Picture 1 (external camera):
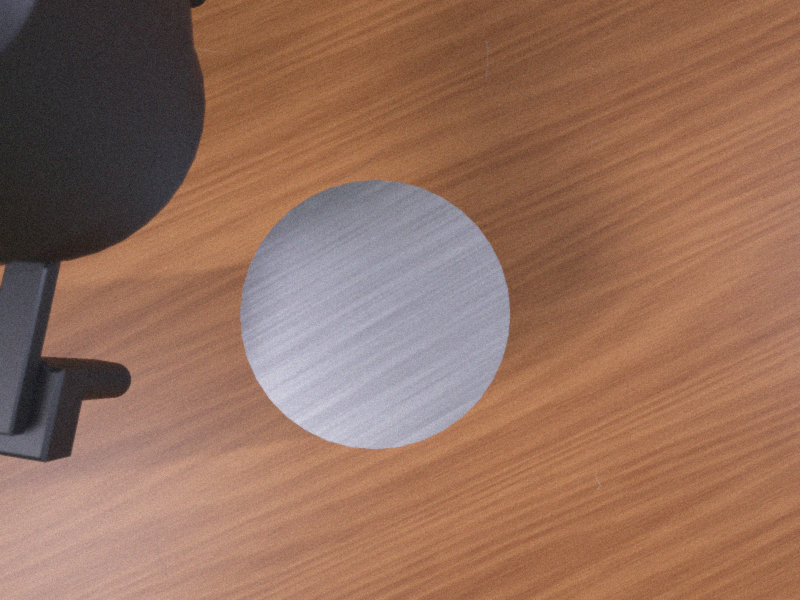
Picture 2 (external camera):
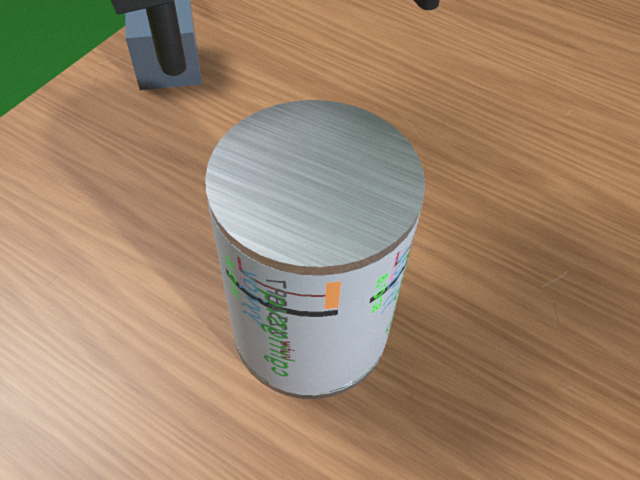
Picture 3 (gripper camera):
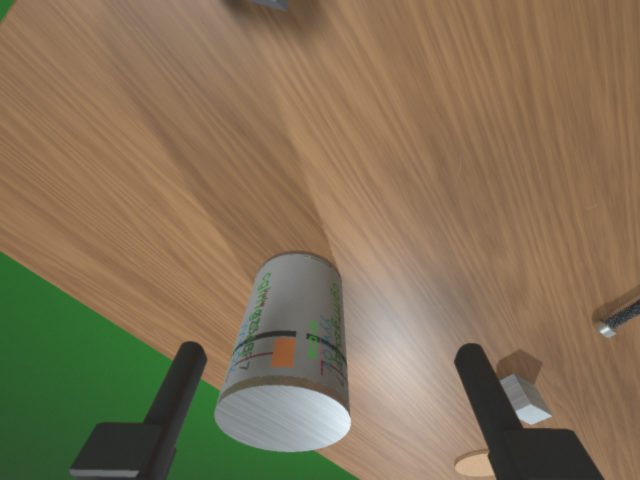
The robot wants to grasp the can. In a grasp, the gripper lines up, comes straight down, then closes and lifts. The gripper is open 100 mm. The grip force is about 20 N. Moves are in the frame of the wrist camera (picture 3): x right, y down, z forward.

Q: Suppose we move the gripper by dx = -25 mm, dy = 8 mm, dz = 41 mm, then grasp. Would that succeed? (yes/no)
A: no

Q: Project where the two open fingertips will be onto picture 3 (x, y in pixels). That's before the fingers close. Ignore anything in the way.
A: (189, 338) and (373, 339)

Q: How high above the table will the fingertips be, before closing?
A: 85 mm

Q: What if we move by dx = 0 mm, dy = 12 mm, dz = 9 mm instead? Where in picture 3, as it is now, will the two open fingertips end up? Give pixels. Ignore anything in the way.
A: (214, 371) and (445, 373)

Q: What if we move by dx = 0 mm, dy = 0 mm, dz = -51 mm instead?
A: (118, 438) and (563, 444)
